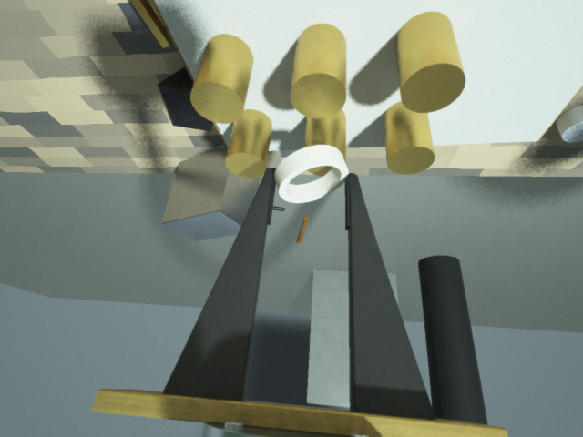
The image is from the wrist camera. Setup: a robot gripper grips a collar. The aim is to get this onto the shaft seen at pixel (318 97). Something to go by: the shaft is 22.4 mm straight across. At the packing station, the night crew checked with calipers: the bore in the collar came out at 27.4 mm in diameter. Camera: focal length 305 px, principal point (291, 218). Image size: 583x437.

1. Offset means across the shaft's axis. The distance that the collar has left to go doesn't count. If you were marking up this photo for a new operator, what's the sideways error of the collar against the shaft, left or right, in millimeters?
Left, 2.3 mm
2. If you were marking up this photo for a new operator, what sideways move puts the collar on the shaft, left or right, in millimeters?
Right, 2.3 mm
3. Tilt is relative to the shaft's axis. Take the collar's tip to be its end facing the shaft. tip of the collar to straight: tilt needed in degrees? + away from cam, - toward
+2°
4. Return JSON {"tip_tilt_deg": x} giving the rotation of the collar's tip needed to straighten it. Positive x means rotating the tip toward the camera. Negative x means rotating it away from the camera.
{"tip_tilt_deg": -2}
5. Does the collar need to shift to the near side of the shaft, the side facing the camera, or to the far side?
near
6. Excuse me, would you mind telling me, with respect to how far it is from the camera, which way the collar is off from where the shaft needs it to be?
Too far from the camera
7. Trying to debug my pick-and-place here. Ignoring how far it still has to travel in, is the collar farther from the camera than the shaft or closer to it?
Farther
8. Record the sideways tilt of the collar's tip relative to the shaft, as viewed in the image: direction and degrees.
Left, 20°
